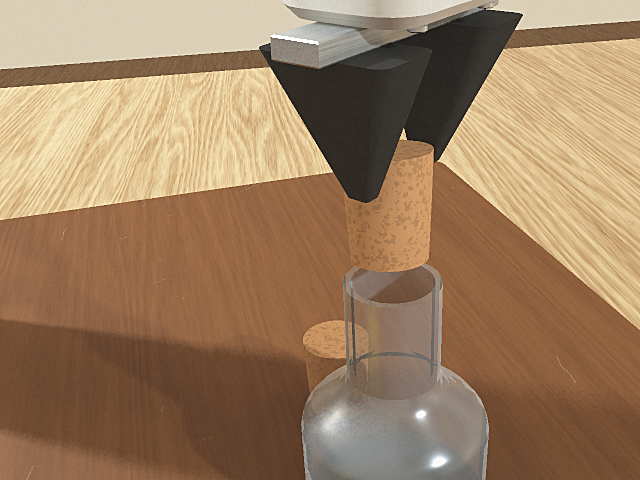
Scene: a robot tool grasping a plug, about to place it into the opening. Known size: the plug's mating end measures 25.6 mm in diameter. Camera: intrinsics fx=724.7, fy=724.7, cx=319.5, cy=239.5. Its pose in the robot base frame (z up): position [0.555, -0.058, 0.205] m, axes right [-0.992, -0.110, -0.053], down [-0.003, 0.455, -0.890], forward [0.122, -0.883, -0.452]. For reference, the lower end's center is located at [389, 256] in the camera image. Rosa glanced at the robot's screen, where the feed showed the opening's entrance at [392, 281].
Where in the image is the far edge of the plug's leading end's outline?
[389, 243]

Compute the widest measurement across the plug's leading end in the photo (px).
78 px

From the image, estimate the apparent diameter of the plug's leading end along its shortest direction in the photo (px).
28 px

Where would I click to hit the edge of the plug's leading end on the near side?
[389, 271]

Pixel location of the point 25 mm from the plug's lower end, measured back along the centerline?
[387, 177]

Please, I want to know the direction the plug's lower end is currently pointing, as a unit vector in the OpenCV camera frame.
[0.06, 0.94, 0.34]

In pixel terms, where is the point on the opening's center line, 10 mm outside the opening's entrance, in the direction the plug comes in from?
[392, 252]

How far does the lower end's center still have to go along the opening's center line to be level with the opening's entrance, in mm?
9 mm

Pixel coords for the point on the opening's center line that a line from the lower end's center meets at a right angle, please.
[392, 254]

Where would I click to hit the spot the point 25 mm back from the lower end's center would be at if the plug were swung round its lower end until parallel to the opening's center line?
[388, 180]

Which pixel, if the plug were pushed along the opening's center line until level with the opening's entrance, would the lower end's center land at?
[390, 283]

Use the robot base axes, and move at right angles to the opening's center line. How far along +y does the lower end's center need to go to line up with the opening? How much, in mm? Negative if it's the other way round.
-1

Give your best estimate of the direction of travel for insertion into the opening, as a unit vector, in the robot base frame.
[0.00, 0.00, -1.00]

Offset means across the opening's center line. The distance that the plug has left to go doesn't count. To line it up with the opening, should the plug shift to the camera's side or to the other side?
the other side

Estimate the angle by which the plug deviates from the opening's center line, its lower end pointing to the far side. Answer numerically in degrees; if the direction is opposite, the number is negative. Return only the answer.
-7

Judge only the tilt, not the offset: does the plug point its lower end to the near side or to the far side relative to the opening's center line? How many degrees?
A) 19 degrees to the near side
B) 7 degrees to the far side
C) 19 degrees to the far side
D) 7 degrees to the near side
D

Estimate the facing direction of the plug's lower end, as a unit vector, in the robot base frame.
[-0.02, 0.12, -0.99]
